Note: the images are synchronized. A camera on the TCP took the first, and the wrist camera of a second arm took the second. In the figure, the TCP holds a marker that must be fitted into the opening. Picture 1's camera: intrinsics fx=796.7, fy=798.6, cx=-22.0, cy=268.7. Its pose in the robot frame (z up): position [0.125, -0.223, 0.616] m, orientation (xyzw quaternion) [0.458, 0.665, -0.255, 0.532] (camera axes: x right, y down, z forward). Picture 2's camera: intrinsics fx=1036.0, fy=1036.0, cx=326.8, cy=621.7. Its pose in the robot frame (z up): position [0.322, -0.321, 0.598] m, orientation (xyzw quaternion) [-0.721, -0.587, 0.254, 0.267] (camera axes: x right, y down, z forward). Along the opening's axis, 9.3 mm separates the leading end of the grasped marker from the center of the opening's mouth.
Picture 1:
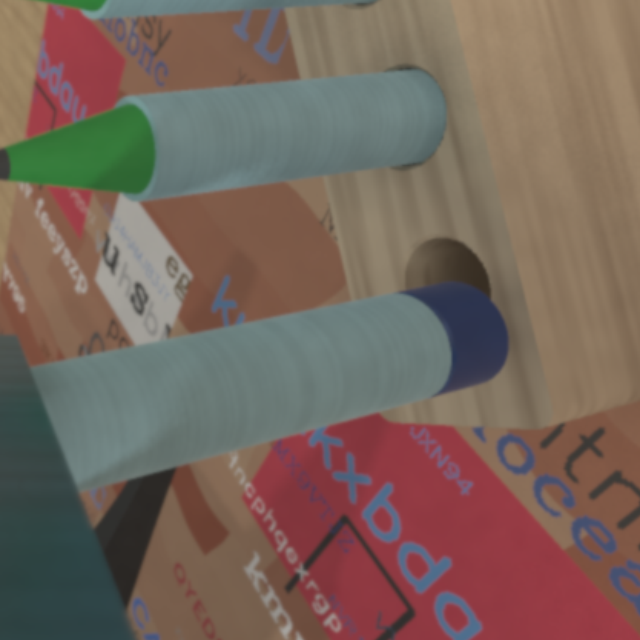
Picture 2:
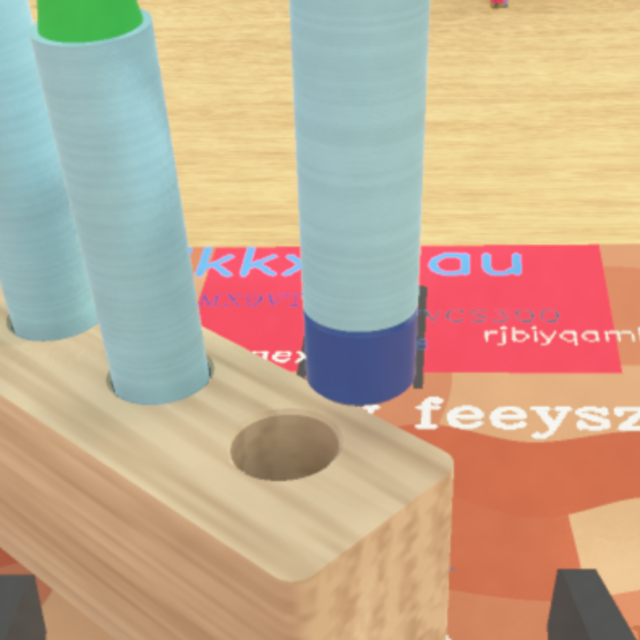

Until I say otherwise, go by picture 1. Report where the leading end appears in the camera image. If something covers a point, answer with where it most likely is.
[462, 332]
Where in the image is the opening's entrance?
[442, 287]
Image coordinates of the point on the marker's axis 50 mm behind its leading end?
[194, 396]
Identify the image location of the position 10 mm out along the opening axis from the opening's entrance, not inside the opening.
[397, 296]
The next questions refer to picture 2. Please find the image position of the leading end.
[360, 379]
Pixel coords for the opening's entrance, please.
[284, 443]
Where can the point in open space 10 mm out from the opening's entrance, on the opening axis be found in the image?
[278, 388]
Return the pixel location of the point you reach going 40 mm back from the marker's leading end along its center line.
[359, 96]
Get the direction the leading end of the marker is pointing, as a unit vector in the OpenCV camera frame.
[0.03, 0.70, 0.71]
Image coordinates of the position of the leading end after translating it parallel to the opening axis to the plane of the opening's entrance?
[362, 430]
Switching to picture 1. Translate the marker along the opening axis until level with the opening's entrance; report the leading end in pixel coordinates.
[506, 322]
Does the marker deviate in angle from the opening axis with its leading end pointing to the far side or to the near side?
far side
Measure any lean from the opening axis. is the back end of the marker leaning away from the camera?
no
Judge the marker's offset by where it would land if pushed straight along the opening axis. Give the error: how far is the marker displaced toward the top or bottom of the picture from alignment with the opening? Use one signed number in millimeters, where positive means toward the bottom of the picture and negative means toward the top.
+7.8 mm
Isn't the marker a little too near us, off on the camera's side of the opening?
Yes
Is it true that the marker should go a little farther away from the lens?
Yes
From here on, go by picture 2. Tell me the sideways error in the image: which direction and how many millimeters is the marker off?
Right, 12.3 mm
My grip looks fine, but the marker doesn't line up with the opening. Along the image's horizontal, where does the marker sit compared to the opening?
To the right of it.
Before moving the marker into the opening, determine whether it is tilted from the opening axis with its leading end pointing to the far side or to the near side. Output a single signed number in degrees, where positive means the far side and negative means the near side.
-1
